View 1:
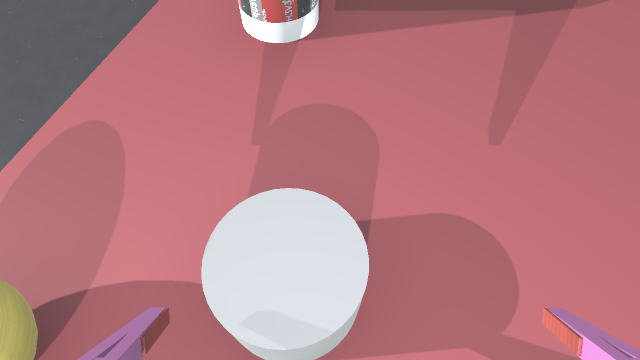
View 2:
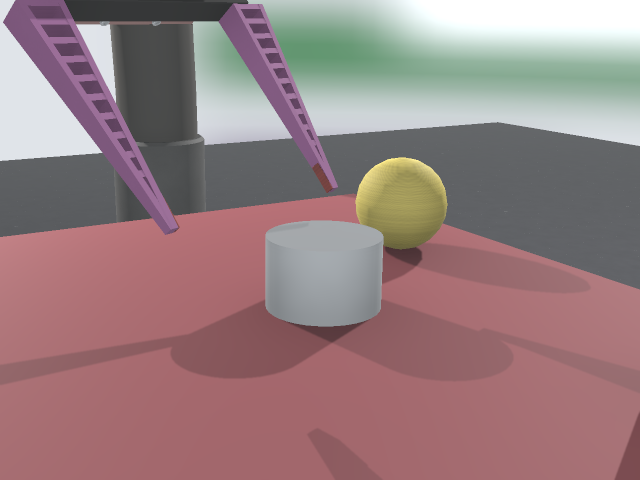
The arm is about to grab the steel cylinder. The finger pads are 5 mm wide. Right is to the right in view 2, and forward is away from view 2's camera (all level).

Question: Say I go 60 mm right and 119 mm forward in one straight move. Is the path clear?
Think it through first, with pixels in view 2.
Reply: Path of the gripper's tip: [261, 208] to [370, 165]
Height above the table: 51 mm to 51 mm
After 63 mm, a finger hits the ball at [378, 172].
Answer: No.
